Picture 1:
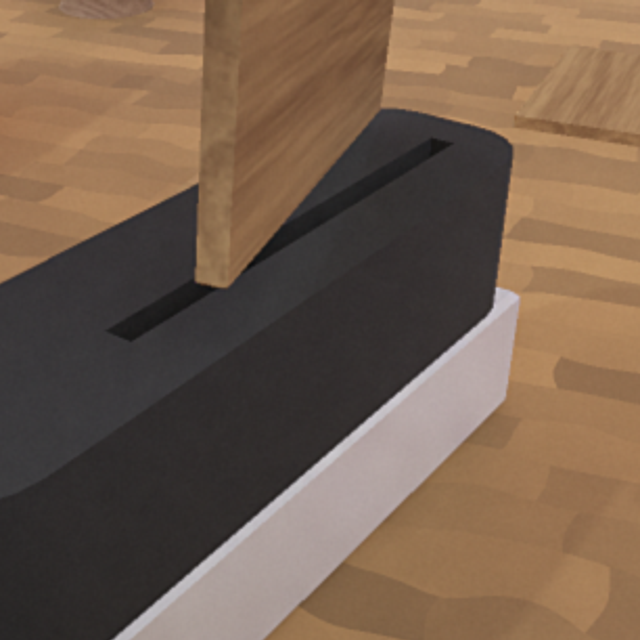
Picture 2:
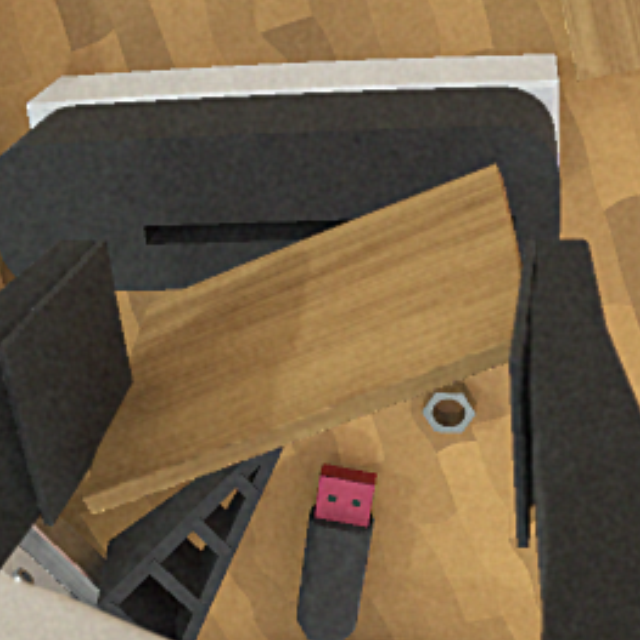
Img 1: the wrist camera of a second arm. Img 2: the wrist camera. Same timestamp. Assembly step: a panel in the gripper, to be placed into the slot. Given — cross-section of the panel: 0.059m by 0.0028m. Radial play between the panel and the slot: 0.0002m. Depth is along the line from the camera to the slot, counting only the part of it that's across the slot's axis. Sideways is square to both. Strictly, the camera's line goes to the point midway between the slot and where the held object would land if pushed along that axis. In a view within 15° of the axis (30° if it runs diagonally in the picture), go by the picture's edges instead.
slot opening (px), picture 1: (307, 222)
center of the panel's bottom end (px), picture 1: (306, 179)
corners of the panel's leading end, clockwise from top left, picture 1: (358, 107), (380, 111), (227, 290), (195, 283)
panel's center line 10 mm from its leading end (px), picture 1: (316, 81)
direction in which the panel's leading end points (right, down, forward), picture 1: [-0.10, 0.81, 0.58]
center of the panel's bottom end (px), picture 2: (319, 242)
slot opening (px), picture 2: (324, 230)
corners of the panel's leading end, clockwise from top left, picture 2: (149, 302), (496, 163), (502, 179), (157, 317)
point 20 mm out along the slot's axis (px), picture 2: (302, 287)
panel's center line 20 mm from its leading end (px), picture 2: (311, 306)
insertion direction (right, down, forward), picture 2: [-0.06, -0.42, 0.91]
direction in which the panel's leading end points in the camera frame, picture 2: [-0.16, -0.45, 0.88]
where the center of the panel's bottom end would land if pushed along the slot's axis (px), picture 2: (324, 229)
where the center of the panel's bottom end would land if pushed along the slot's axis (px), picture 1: (306, 222)

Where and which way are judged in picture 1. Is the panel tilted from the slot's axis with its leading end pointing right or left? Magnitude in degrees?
5 degrees left

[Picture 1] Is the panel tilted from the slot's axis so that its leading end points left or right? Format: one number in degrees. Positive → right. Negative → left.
-5

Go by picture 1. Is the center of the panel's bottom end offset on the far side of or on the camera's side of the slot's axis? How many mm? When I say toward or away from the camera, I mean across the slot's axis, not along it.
0.0 mm

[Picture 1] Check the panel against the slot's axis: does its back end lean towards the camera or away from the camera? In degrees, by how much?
3 degrees away

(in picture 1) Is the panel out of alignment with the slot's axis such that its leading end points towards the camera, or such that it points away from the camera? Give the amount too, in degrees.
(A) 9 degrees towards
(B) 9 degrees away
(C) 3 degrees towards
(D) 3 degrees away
C

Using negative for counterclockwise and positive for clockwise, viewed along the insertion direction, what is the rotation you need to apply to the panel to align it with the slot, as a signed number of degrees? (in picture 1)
+19°

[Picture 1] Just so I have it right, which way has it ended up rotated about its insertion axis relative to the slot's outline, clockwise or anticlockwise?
Anticlockwise

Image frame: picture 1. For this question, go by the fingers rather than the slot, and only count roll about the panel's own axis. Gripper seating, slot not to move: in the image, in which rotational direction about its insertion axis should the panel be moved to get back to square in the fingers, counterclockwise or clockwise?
Clockwise

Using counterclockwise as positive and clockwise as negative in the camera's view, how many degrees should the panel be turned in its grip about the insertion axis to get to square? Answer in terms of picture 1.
-19°

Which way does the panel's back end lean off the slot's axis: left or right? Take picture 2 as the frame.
right

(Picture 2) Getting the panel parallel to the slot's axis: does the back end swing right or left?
left
